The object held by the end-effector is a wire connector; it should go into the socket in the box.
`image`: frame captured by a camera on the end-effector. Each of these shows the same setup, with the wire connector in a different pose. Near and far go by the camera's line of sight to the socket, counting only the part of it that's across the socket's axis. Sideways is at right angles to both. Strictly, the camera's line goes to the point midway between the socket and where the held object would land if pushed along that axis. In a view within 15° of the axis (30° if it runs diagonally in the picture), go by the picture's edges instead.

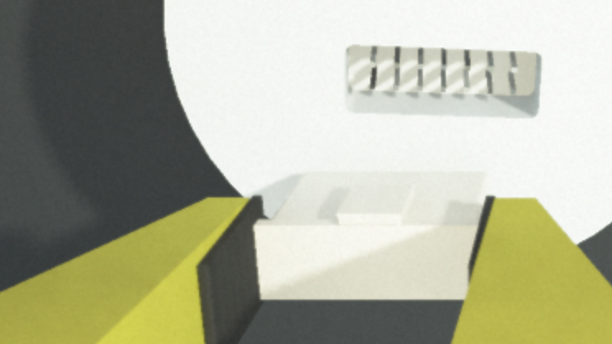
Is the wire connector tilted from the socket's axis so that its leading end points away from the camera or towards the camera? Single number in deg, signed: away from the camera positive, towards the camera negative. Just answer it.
6
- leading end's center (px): [398, 202]
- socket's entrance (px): [443, 82]

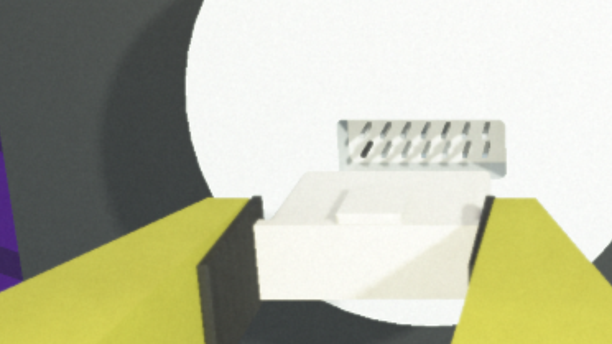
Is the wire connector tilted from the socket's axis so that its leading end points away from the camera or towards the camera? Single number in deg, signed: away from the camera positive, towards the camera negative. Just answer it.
0
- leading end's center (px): [398, 202]
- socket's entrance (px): [422, 149]

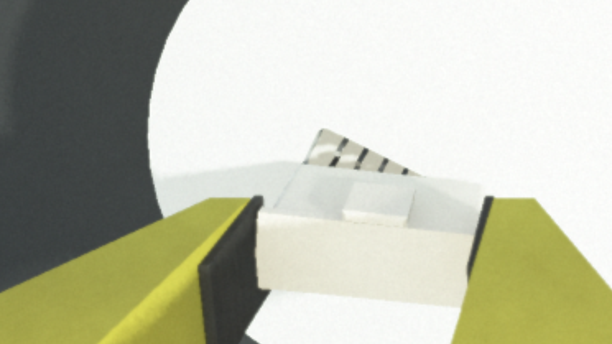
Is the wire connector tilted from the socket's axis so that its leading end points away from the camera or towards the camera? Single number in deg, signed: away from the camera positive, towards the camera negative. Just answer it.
2
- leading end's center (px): [389, 204]
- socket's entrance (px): [392, 197]
